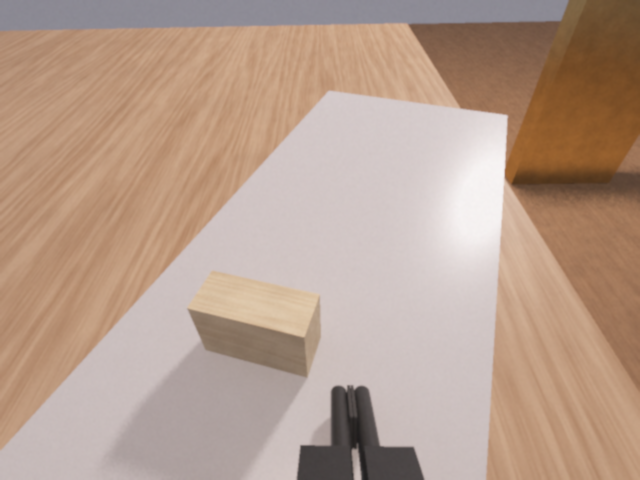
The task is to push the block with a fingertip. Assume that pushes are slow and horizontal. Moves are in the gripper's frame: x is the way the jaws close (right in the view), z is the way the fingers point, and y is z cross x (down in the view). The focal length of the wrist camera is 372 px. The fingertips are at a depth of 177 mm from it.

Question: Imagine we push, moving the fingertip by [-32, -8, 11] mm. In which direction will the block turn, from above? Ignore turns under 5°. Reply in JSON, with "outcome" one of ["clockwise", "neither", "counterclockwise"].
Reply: {"outcome": "neither"}

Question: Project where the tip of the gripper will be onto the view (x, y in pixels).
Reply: [284, 372]

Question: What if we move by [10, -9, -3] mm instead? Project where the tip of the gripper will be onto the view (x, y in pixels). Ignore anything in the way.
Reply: [372, 385]
